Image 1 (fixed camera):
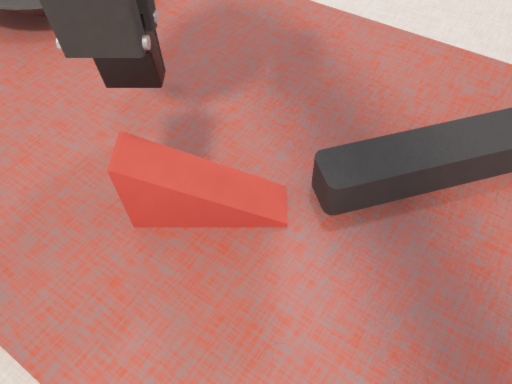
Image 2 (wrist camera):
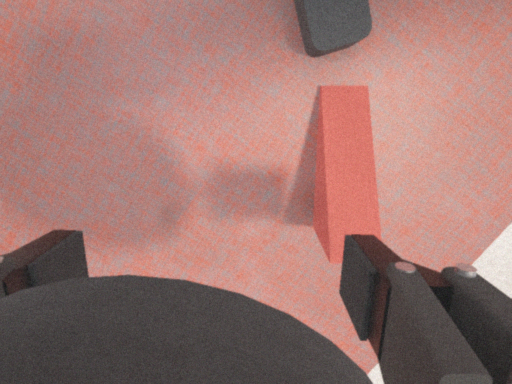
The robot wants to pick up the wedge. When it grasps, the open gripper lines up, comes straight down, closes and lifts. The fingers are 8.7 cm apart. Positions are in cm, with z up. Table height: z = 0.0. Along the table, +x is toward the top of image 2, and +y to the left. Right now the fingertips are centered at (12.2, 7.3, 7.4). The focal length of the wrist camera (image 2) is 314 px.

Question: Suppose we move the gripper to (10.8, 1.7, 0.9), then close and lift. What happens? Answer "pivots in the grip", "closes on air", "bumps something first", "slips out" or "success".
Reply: success

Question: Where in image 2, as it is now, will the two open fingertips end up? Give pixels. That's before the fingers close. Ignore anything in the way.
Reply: (252, 227) and (409, 230)

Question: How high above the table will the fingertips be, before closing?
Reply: 0.9 cm
